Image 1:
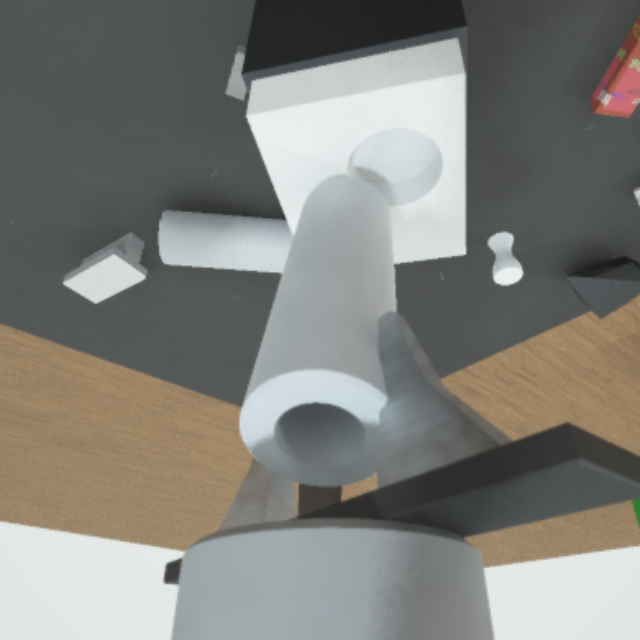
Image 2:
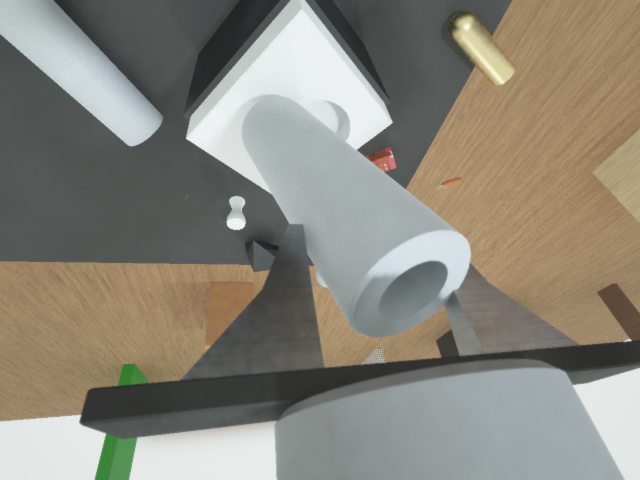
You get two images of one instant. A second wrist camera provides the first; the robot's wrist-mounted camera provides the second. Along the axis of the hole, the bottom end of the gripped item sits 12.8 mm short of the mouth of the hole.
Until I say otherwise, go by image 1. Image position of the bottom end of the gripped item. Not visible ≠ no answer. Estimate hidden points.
(345, 222)
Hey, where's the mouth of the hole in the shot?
(394, 170)
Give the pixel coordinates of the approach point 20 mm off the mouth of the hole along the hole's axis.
(396, 204)
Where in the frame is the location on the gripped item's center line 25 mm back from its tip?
(342, 248)
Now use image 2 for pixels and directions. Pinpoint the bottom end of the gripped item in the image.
(277, 133)
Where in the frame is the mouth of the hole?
(318, 131)
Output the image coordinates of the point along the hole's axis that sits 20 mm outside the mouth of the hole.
(322, 152)
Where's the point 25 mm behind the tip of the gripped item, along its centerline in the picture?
(292, 150)
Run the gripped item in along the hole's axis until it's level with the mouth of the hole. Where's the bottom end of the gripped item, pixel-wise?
(276, 120)
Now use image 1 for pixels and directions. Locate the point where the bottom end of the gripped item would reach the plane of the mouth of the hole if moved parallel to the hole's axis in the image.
(345, 201)
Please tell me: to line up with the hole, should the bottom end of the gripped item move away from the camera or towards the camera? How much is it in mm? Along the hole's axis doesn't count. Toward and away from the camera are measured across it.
15.1 mm towards
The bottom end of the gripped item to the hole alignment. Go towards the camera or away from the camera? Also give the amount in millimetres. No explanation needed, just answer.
15.1 mm towards
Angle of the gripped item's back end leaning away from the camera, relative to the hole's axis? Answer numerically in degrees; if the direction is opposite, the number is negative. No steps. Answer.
-21
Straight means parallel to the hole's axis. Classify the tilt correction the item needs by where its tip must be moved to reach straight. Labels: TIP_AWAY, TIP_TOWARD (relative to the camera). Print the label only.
TIP_TOWARD
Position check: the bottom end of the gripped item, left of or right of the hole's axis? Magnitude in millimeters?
20.9 mm left
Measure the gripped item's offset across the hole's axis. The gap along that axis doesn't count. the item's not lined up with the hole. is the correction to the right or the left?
to the right
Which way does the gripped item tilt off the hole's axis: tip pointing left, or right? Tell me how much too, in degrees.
1 deg right
